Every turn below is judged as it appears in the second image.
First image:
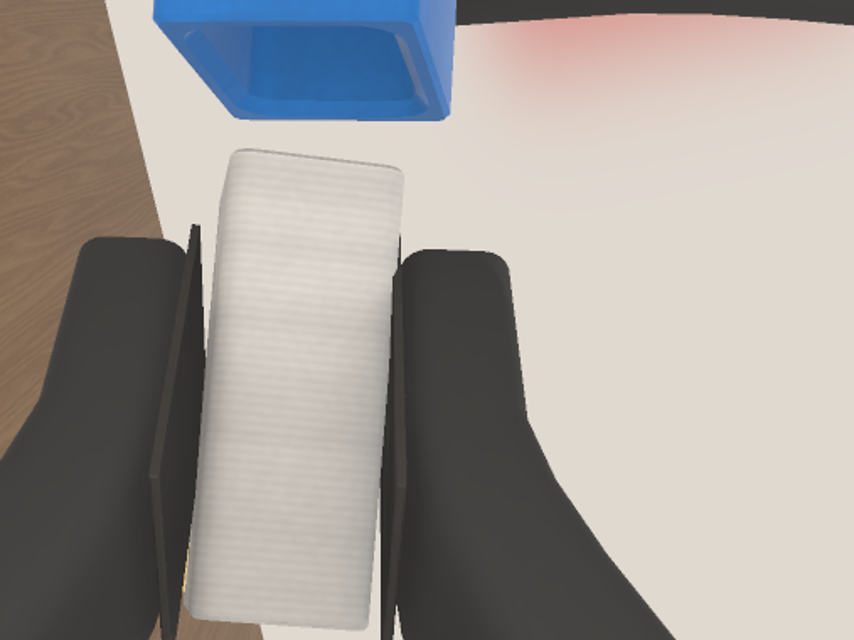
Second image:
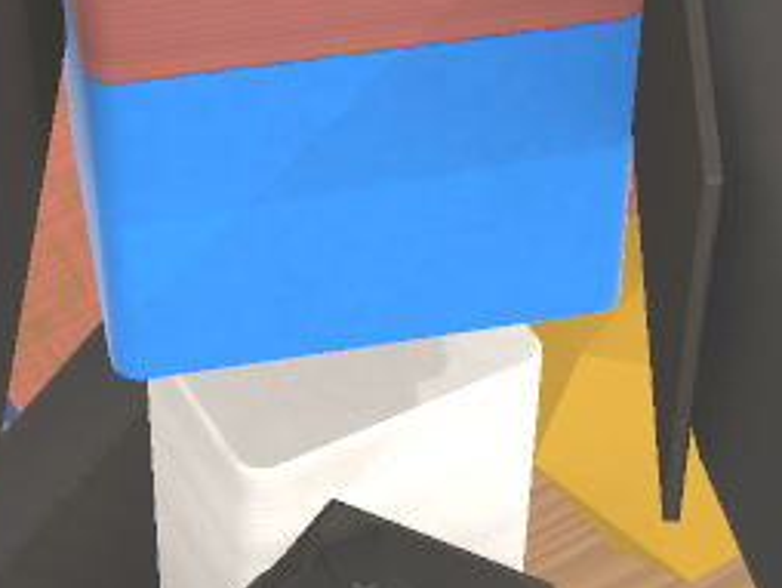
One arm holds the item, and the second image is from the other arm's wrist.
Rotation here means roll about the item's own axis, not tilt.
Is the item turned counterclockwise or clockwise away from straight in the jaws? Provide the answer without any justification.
counterclockwise
